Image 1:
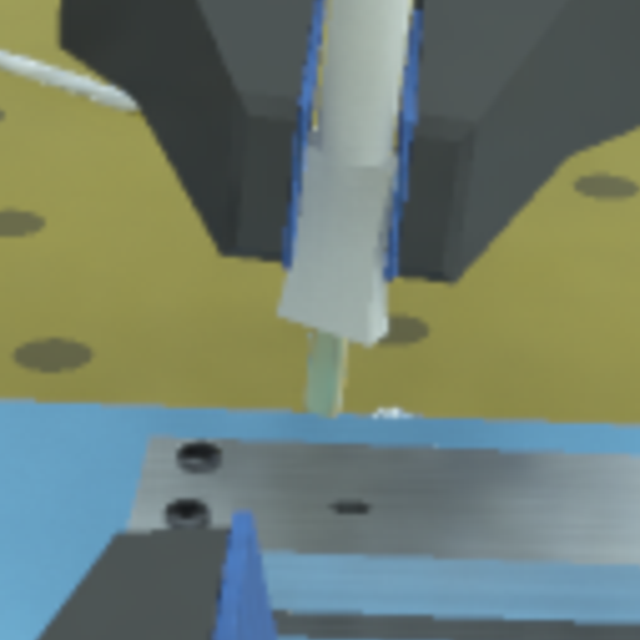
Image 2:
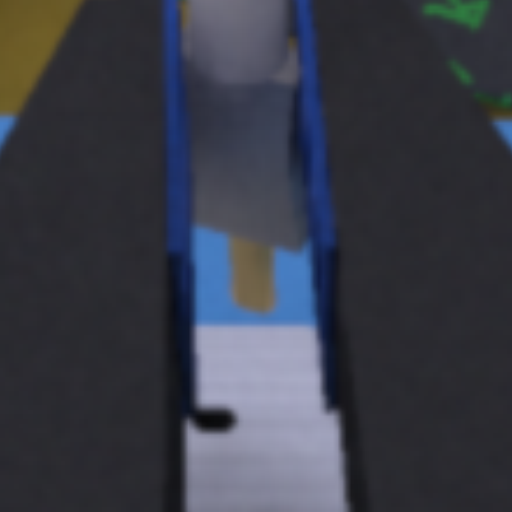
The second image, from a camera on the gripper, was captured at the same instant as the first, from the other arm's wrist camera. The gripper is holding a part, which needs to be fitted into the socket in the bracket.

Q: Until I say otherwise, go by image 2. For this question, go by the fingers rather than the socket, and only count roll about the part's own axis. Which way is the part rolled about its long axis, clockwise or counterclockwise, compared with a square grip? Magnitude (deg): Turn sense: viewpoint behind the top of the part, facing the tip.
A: Unclear from this view: probably between 39° clockwise and 10° clockwise. I'd look again from closer, or from another side.
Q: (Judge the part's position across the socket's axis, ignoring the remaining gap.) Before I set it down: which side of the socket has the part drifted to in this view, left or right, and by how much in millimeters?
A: Right, 3 millimeters
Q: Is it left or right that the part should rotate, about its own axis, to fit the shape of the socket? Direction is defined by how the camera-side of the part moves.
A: Right
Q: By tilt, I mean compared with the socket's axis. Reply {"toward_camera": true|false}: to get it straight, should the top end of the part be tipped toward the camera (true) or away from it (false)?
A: {"toward_camera": true}
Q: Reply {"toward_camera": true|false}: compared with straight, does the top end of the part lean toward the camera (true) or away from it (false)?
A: {"toward_camera": false}
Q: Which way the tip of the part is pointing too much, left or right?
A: It points too much to the right.
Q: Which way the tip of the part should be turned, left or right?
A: It should be turned to the left.
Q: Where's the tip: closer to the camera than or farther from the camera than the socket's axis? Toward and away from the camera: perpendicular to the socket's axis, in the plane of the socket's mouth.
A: Farther
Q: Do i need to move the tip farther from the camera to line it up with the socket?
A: No
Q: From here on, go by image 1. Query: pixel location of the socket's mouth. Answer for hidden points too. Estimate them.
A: (351, 507)
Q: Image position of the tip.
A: (321, 409)
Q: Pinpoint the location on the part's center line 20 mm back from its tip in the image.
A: (344, 221)
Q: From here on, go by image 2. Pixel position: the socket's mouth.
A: (213, 419)
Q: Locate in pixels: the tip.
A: (254, 301)
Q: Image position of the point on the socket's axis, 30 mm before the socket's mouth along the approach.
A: (228, 189)
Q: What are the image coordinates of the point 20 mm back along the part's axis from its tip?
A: (243, 125)
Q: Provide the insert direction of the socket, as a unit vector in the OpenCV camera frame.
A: [-0.01, 0.75, 0.66]
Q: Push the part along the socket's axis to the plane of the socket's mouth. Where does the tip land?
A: (246, 387)
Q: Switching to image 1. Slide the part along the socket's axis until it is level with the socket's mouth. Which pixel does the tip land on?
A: (319, 522)
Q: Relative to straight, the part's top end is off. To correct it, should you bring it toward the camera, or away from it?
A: away
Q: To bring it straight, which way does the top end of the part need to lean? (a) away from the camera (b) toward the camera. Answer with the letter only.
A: a
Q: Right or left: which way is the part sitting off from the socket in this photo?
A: left
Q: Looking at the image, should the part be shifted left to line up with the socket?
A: No
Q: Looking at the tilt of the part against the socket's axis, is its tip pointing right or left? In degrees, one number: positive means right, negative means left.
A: -5
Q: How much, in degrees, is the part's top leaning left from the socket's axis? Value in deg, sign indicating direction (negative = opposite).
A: -5
